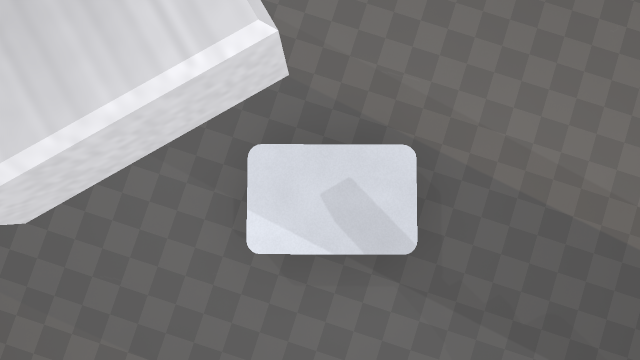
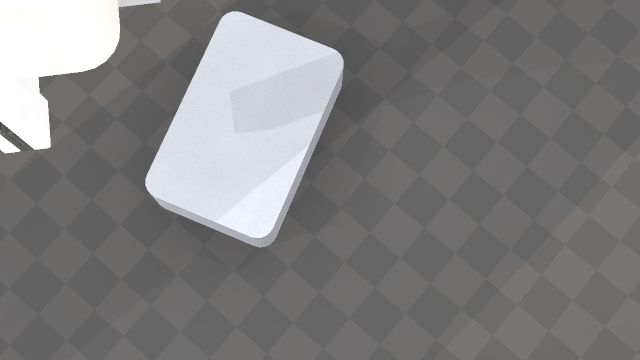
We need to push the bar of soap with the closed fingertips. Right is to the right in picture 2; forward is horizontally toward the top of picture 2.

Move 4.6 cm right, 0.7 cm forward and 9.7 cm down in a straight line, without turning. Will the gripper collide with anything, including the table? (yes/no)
yes
